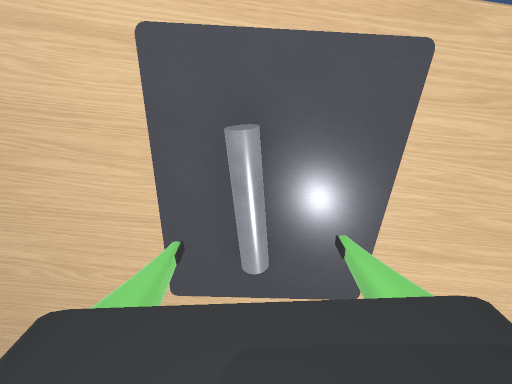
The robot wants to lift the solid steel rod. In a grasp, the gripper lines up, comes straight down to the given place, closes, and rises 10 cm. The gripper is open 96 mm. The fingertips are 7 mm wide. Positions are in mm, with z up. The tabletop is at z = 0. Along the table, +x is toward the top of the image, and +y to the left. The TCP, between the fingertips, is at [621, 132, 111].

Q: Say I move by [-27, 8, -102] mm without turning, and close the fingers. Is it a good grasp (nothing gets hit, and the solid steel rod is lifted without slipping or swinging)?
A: Yes.

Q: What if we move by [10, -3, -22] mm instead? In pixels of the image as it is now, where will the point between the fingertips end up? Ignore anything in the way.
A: [262, 211]

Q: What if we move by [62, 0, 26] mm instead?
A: [261, 160]
